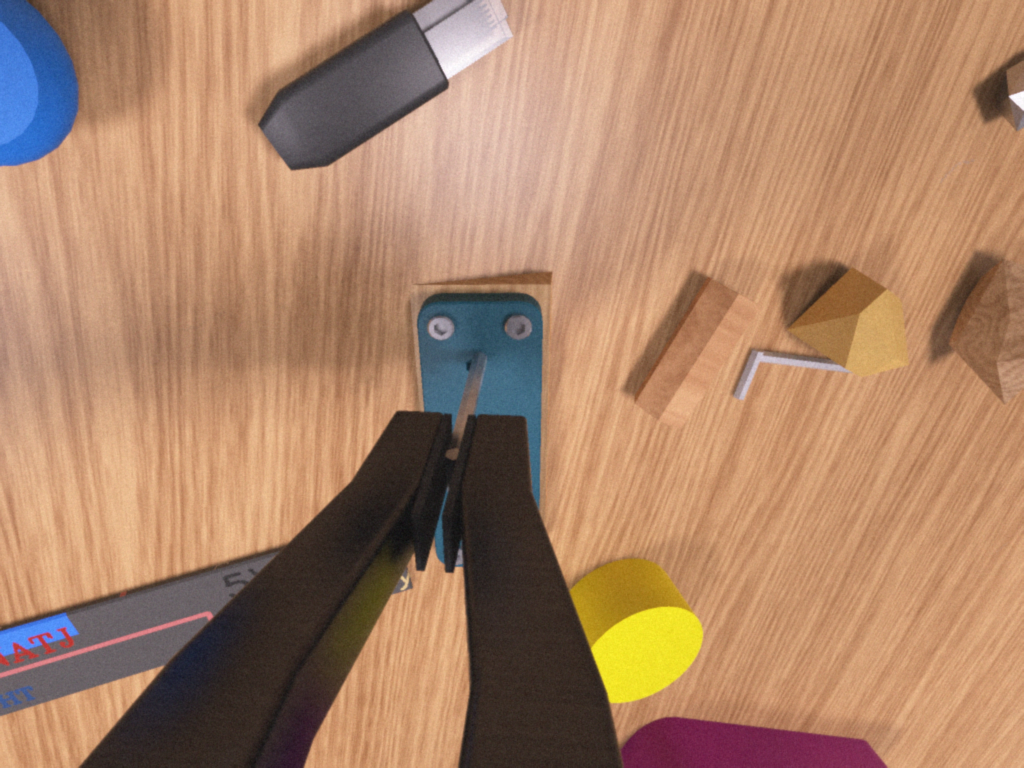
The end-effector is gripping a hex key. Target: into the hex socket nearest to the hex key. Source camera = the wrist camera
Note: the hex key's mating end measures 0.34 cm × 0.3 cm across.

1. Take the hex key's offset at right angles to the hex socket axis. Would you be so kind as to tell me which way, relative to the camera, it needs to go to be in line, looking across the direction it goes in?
Away from the camera

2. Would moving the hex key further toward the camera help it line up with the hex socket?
No

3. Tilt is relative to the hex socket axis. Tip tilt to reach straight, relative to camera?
4° away from the camera.

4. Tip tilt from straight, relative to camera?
4° toward the camera.

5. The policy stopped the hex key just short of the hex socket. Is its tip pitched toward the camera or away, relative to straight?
Its tip is pitched toward the camera.

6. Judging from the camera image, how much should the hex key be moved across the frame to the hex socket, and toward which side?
1.3 mm toward the left

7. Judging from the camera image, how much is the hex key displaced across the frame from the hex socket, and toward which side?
1.3 mm toward the right

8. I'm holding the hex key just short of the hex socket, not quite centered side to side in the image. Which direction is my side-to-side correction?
Leftward.

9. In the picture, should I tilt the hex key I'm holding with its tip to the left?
Yes

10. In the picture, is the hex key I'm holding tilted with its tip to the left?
No

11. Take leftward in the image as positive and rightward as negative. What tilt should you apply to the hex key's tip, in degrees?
4°
